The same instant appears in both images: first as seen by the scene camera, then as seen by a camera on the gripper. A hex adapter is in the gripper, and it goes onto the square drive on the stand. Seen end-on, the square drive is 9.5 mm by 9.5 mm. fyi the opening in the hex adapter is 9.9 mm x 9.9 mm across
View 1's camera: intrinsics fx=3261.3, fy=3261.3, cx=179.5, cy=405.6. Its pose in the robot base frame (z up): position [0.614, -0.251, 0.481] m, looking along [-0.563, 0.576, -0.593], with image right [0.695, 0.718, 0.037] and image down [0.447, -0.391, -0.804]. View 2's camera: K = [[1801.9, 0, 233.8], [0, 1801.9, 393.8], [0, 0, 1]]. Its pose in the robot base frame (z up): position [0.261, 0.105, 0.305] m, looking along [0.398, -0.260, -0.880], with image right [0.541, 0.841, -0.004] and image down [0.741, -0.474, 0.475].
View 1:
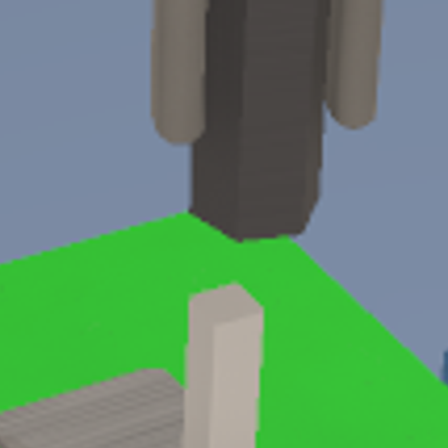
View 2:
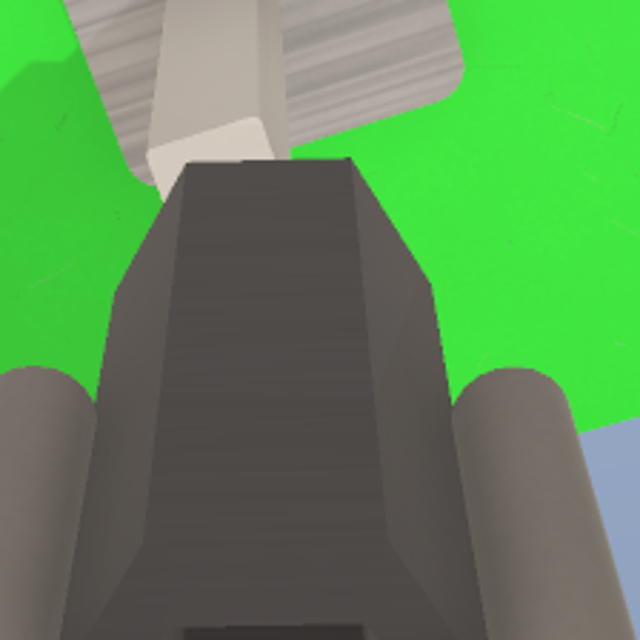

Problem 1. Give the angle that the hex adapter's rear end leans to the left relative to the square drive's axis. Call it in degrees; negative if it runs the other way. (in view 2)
1
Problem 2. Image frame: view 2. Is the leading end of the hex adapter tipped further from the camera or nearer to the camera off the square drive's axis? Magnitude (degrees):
nearer, 1°
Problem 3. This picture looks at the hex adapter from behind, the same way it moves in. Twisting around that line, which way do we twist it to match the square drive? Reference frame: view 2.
Counterclockwise.
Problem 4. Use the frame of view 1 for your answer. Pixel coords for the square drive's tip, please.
(226, 303)
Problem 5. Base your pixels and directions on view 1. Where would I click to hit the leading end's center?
(254, 207)
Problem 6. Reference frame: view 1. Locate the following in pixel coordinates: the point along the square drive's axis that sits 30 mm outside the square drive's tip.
(235, 151)
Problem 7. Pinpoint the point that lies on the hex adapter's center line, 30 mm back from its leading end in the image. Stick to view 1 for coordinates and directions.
(261, 50)
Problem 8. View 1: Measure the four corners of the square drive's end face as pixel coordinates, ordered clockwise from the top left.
(188, 296), (236, 282), (265, 311), (216, 325)
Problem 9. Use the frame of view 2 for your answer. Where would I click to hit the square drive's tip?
(220, 186)
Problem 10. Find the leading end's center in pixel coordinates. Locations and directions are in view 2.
(272, 286)
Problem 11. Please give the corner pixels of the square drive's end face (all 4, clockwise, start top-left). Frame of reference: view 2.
(143, 151), (259, 114), (296, 222), (184, 256)
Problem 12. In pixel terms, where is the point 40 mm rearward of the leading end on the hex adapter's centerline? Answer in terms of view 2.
(271, 634)
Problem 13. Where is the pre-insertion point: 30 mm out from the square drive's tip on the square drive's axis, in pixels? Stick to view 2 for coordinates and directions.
(215, 361)
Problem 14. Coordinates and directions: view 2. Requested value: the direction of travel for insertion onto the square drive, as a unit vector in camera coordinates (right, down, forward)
[0.00, -0.48, 0.88]
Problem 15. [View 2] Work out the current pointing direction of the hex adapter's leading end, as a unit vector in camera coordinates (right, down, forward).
[0.02, -0.49, 0.87]
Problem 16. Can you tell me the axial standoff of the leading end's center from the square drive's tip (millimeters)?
19 mm
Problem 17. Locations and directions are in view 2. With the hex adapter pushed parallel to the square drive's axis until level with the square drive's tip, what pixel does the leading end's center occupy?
(268, 185)
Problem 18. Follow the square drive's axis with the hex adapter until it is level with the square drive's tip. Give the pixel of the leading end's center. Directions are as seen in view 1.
(248, 301)
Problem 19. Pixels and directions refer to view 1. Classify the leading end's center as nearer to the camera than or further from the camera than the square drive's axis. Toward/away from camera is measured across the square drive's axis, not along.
further
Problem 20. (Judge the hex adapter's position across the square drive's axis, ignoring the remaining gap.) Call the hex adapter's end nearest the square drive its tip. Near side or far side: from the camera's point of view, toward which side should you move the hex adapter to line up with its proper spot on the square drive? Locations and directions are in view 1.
Near side
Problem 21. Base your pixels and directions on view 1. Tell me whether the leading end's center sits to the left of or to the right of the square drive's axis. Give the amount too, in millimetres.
right, 4 mm
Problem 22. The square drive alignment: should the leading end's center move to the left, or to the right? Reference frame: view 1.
left
